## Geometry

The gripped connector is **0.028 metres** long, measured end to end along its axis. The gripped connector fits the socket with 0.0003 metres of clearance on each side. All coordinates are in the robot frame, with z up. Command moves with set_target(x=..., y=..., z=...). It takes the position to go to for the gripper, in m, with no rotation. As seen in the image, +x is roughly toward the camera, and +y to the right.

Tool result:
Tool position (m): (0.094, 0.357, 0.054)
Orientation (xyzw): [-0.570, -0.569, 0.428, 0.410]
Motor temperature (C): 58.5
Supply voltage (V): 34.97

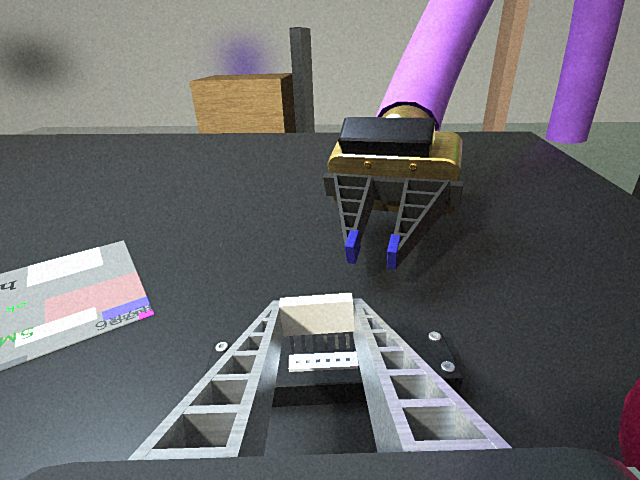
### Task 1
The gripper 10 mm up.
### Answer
set_target(x=0.094, y=0.357, z=0.064)

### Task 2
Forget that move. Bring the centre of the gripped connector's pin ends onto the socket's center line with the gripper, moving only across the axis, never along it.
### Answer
set_target(x=0.084, y=0.358, z=0.054)

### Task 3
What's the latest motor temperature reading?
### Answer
58.5 C
